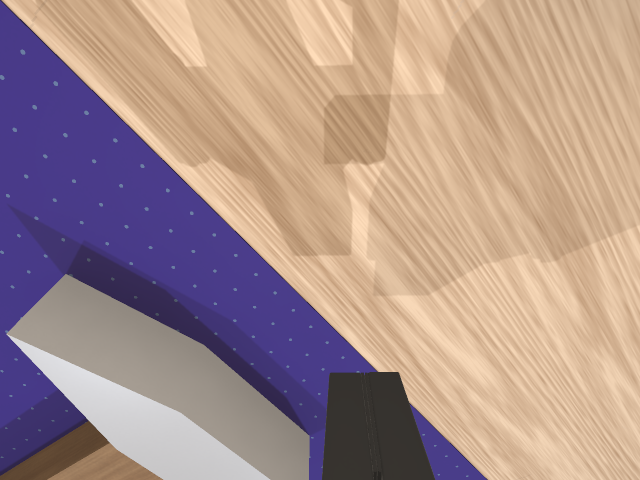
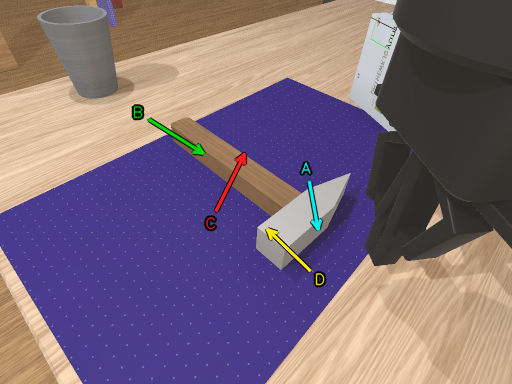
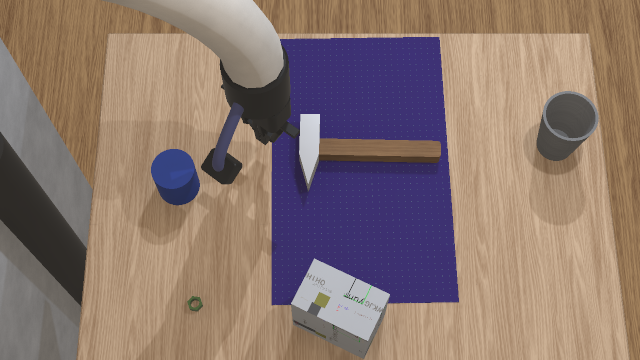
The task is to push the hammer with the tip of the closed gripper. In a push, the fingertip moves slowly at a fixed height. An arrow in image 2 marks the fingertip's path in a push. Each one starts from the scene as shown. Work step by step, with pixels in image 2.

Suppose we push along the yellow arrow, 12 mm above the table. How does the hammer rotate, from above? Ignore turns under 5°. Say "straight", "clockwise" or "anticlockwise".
Center of mass: [296, 213]
Path: [309, 270] to [268, 229]
Looking along the push, its line passes 28 mm left of the center of mass.
Pushing on the left turns it clockwise.
Answer: clockwise

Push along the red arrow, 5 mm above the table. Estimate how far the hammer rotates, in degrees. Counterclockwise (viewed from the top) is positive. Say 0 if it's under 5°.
Center of mass: [296, 213]
Path: [216, 210] to [244, 154]
Looking along the push, its line passes 62 mm left of the center of mass.
Pushing on the left turns it clockwise.
Answer: -25
